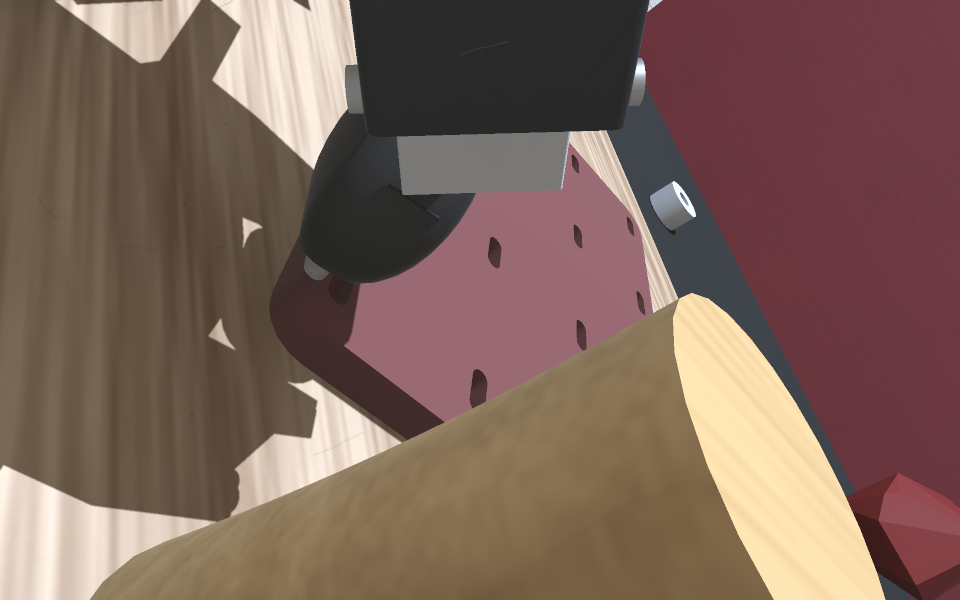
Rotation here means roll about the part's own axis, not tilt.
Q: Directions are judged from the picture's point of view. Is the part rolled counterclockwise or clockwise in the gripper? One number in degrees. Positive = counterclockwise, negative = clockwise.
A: 0
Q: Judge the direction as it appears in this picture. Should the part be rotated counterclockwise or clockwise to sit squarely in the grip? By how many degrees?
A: 0 degrees
